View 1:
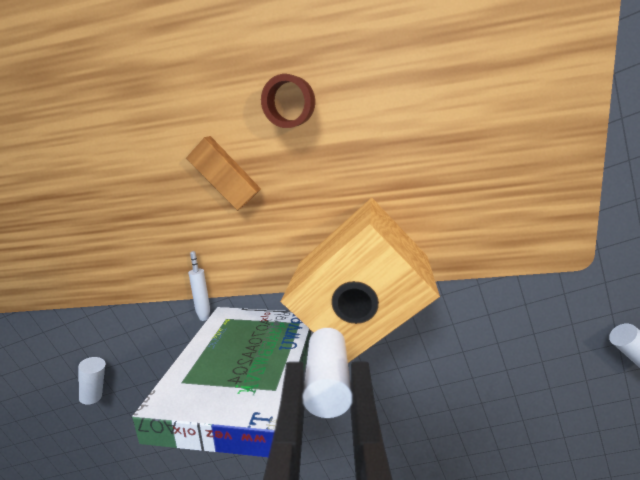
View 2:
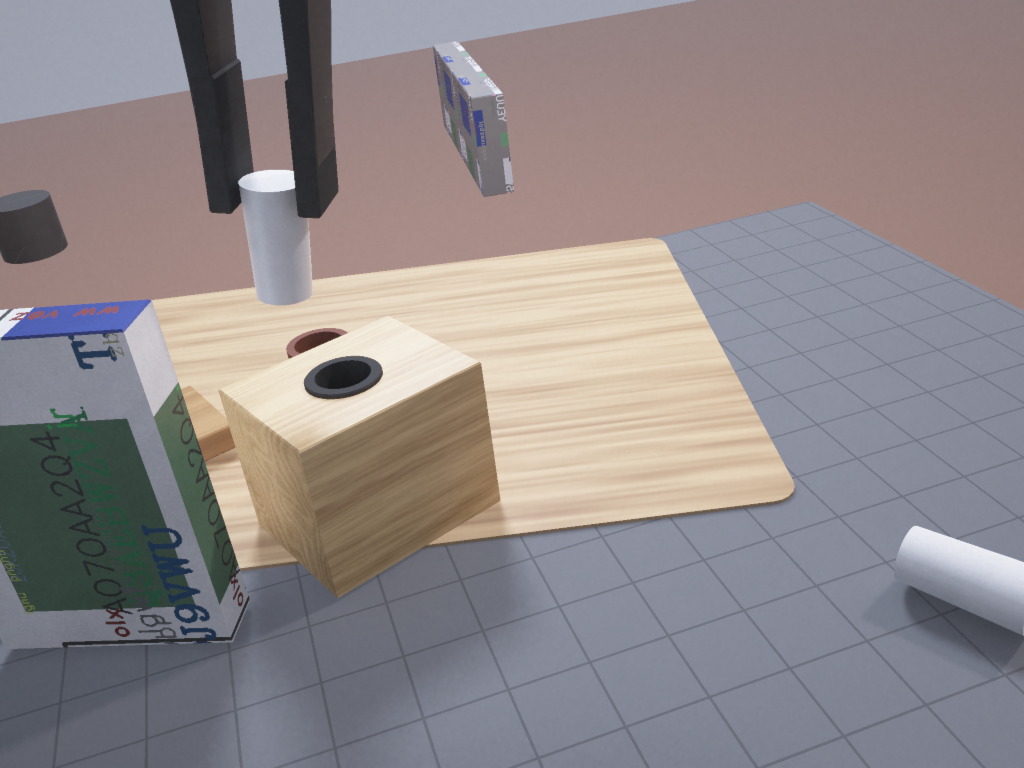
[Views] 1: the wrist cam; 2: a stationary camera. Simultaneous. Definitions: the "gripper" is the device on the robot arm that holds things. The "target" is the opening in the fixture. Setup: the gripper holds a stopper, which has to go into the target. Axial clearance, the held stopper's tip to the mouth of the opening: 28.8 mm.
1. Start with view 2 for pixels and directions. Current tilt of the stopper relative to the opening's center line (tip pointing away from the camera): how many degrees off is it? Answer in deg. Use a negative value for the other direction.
3
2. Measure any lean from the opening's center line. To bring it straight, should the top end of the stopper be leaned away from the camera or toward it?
Lean it 3 degrees away from the camera.
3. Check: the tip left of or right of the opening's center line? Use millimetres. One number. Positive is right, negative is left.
-10.6
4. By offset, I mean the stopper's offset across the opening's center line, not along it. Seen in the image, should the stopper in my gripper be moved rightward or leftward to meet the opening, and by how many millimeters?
Rightward, 10.6 mm
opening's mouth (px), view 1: (354, 303)
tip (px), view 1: (327, 343)
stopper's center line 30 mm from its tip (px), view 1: (327, 393)
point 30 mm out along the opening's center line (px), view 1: (350, 339)
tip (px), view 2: (284, 293)
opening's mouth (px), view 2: (342, 374)
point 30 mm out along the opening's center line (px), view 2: (321, 281)
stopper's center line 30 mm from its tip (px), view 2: (273, 189)
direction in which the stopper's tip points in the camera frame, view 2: [-0.02, 0.86, 0.52]
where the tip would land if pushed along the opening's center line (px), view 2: (307, 382)
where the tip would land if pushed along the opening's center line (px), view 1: (334, 308)
